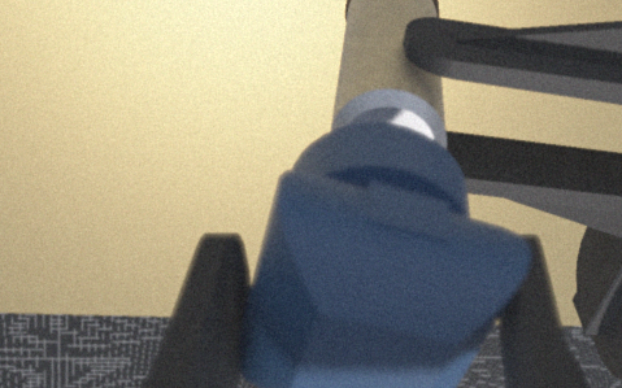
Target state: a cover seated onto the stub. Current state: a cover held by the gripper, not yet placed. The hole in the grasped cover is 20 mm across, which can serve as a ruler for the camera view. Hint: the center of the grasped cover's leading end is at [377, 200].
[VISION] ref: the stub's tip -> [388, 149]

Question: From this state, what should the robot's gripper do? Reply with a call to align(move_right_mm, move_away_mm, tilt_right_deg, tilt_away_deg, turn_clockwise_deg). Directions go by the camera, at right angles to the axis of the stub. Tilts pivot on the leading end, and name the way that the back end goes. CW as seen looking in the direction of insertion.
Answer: align(1.3, 4.2, 0, 0, 0)
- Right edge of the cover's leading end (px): [466, 205]
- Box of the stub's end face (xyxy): [341, 106, 435, 188]
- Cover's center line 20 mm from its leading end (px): [373, 299]
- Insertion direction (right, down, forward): [-0.02, -0.70, 0.71]
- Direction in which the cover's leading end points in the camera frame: [-0.02, -0.70, 0.71]
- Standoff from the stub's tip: 20 mm
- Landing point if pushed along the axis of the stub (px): [381, 126]
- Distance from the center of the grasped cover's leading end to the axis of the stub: 4 mm
